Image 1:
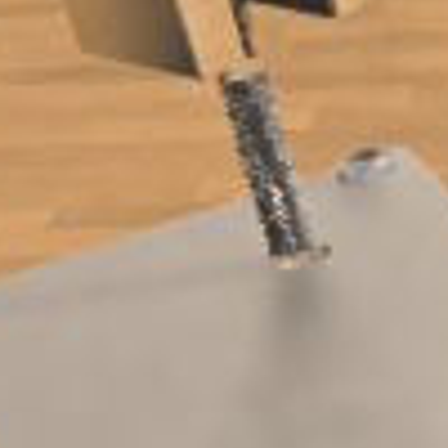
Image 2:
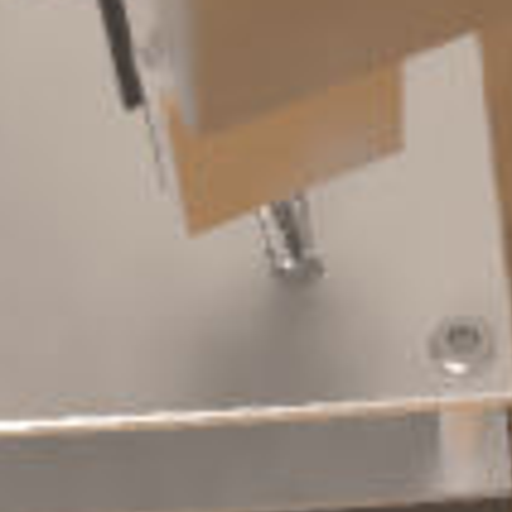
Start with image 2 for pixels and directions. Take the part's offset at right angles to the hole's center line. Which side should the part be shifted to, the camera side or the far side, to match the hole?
The camera side, 1.2 mm.
